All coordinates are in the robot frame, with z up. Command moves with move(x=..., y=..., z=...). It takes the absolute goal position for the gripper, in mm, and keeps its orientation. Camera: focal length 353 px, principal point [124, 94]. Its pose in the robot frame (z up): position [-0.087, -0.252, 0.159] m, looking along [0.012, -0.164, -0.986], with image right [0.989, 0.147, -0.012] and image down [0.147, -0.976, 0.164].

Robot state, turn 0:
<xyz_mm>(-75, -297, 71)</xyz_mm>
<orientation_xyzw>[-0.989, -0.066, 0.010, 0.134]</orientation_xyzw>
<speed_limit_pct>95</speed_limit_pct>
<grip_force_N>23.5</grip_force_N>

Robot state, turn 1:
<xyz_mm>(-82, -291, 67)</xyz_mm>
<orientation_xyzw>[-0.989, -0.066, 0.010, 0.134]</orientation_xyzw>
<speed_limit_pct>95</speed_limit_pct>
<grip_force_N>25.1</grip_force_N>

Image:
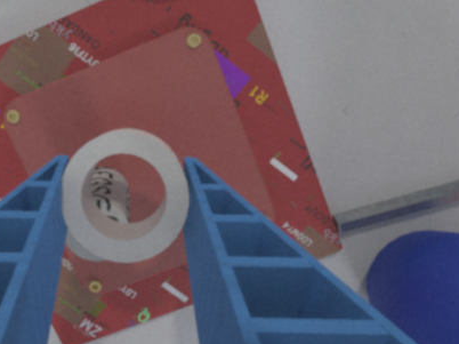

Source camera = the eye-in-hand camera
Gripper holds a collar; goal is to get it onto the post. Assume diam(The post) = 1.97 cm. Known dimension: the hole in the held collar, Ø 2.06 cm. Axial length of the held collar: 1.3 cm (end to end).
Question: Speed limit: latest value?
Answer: 95%
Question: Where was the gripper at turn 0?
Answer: (-75, -297, 71)
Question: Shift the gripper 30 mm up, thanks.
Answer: move(x=-82, y=-291, z=97)
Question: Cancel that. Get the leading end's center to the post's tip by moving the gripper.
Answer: move(x=-89, y=-309, z=62)
